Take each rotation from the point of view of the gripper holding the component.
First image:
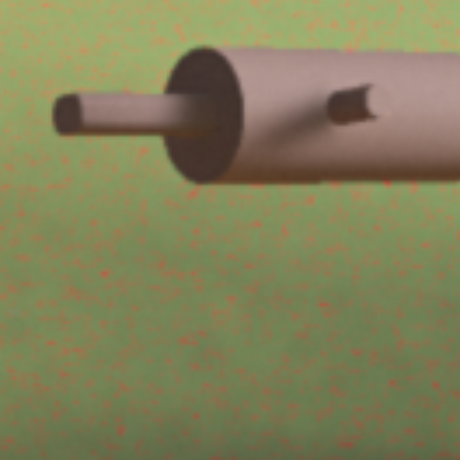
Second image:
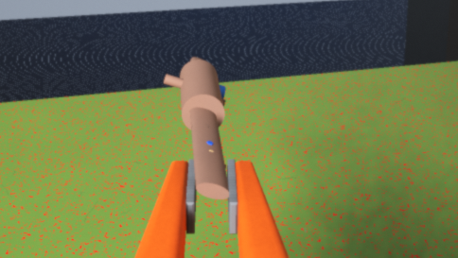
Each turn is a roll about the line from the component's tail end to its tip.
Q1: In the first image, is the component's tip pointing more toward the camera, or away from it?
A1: toward
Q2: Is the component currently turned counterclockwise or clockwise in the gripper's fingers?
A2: clockwise
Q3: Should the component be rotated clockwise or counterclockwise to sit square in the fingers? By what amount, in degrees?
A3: counterclockwise, 19°
